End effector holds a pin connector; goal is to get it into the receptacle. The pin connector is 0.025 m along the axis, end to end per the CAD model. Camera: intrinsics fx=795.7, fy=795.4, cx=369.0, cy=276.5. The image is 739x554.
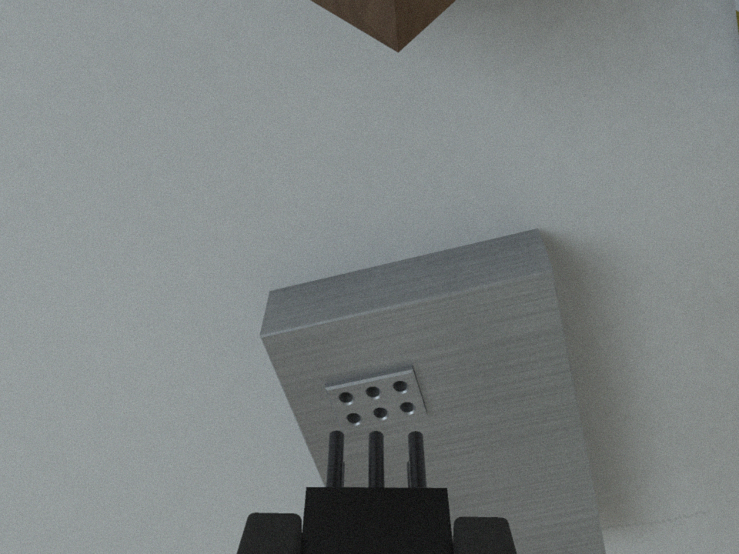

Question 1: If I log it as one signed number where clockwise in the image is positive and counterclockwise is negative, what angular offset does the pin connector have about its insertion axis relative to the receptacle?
16°

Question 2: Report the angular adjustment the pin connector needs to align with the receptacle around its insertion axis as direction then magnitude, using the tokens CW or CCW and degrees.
CCW 16

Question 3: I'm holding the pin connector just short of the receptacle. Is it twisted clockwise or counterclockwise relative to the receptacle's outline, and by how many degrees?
Clockwise, 16 degrees.

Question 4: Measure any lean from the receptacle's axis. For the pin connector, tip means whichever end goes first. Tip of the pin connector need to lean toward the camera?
No

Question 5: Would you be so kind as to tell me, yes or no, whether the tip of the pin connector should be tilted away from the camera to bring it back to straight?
Yes

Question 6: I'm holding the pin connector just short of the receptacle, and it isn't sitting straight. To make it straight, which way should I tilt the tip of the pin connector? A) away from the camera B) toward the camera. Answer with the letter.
A

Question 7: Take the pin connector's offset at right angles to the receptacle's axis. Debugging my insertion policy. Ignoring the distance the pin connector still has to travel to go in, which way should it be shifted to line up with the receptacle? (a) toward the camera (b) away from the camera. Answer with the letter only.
b

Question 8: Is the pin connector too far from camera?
No

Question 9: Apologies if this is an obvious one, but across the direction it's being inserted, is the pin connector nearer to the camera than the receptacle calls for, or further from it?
nearer
